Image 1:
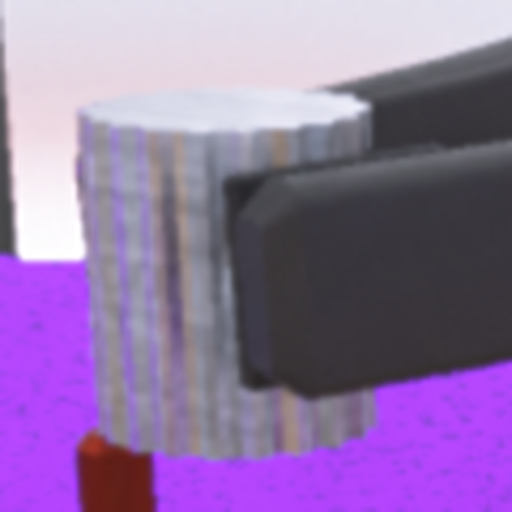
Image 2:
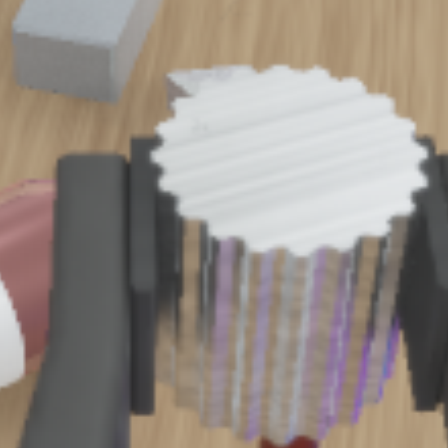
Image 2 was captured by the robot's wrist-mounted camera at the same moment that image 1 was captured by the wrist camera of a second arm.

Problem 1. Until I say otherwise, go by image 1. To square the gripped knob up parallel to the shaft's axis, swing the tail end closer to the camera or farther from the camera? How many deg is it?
0 deg
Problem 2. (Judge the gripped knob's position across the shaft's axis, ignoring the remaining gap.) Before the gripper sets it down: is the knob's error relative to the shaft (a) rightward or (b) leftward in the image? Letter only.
a
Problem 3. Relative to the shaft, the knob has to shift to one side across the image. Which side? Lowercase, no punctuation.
left
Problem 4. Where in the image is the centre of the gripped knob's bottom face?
[238, 424]
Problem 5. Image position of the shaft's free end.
[112, 430]
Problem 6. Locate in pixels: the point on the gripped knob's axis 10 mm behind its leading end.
[231, 263]
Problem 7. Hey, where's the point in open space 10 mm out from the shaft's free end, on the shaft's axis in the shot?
[101, 269]
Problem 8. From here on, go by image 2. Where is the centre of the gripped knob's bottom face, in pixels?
[272, 347]
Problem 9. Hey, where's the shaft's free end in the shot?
[309, 273]
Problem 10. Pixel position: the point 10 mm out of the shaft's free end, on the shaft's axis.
[319, 178]
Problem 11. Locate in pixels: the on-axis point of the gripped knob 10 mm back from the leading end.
[281, 252]
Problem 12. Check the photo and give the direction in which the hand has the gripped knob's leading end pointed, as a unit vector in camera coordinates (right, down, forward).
[0.00, 0.74, 0.67]
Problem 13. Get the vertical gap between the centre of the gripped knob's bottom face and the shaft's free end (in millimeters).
0
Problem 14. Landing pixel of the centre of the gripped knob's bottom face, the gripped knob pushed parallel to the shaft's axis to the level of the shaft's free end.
[272, 348]
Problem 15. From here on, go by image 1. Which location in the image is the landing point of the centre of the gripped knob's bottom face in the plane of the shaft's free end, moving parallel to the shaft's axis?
[238, 426]
